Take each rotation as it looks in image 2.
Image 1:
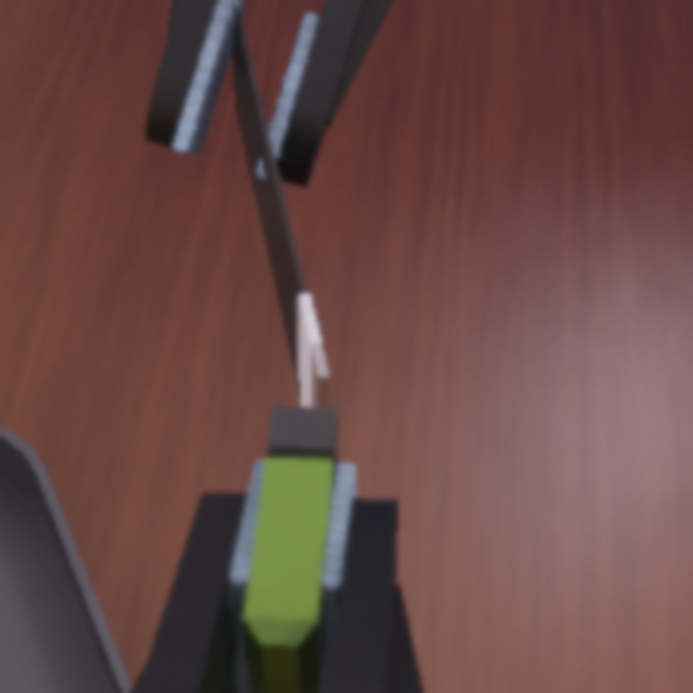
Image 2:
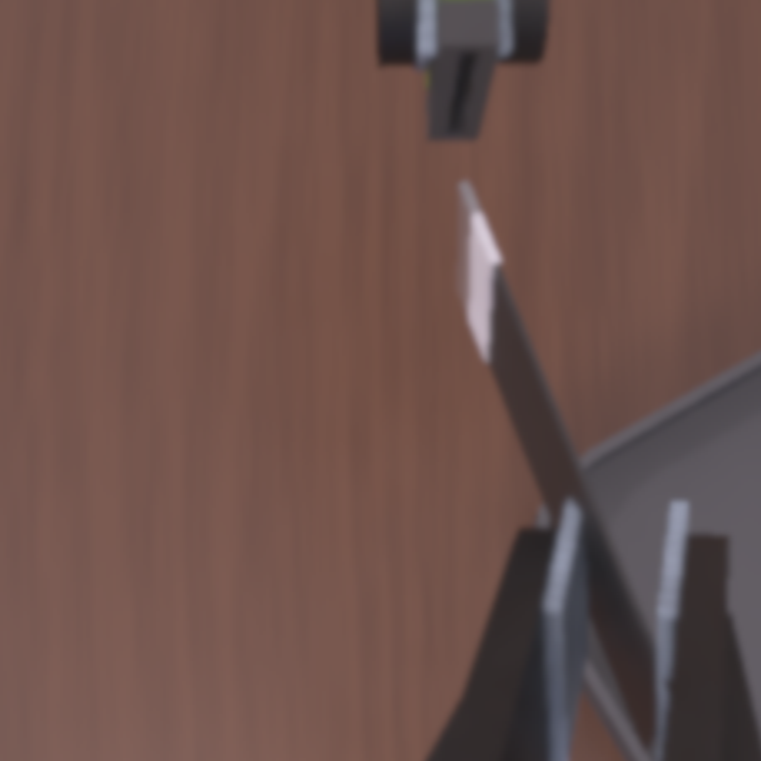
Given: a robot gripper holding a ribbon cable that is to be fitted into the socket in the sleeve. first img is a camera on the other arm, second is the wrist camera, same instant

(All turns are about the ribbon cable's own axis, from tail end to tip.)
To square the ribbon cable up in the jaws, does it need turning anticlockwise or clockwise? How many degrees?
anticlockwise, 10°
